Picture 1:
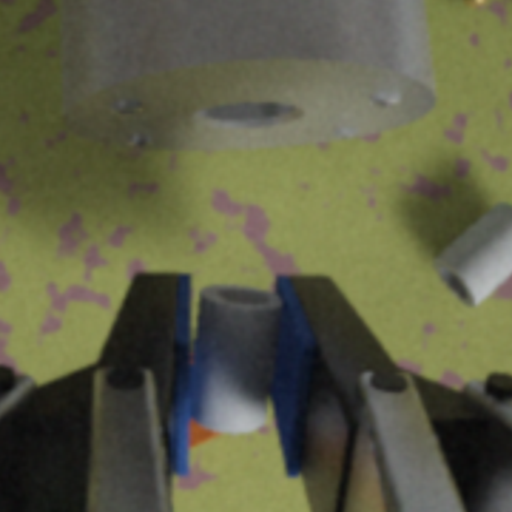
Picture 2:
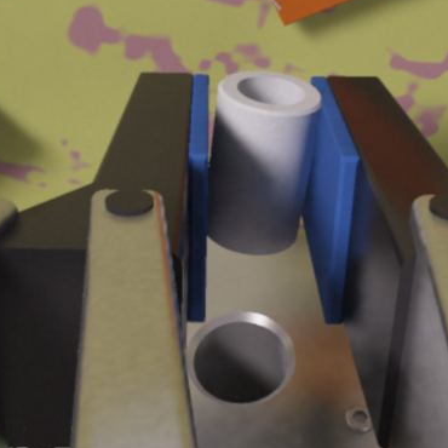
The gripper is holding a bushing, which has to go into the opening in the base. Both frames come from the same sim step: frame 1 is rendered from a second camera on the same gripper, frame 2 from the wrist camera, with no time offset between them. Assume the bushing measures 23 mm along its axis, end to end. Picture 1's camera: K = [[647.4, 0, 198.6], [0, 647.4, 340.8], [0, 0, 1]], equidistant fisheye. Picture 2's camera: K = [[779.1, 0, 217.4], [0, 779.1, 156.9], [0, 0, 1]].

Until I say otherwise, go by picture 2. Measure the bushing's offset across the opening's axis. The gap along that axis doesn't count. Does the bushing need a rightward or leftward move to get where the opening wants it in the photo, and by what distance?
Leftward, 2.5 mm
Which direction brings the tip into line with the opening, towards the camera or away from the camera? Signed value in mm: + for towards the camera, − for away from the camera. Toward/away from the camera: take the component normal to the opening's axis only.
2.5
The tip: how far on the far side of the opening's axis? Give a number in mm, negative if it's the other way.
2.5
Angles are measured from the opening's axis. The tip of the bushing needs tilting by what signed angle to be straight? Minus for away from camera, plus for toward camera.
-13°
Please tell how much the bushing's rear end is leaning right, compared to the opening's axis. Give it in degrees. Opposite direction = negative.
9
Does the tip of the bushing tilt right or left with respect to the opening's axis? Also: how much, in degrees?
9° left
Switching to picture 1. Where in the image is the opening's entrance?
(247, 116)
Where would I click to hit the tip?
(242, 296)
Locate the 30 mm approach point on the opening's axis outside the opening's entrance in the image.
(257, 291)
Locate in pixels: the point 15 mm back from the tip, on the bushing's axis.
(231, 376)
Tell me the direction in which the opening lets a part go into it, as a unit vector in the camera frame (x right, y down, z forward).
[-0.06, -0.99, -0.11]
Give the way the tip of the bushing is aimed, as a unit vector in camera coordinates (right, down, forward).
[0.11, -0.94, -0.33]
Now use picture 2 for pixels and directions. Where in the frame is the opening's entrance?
(240, 356)
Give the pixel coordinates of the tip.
(249, 226)
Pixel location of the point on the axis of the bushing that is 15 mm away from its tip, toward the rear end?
(263, 140)
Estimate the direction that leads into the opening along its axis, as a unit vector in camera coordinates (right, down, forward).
[0.05, 0.74, 0.67]
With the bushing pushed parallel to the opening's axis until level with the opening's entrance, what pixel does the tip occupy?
(254, 344)
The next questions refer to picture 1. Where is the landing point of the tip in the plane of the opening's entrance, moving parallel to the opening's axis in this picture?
(231, 120)
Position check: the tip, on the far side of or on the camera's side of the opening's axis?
Far side
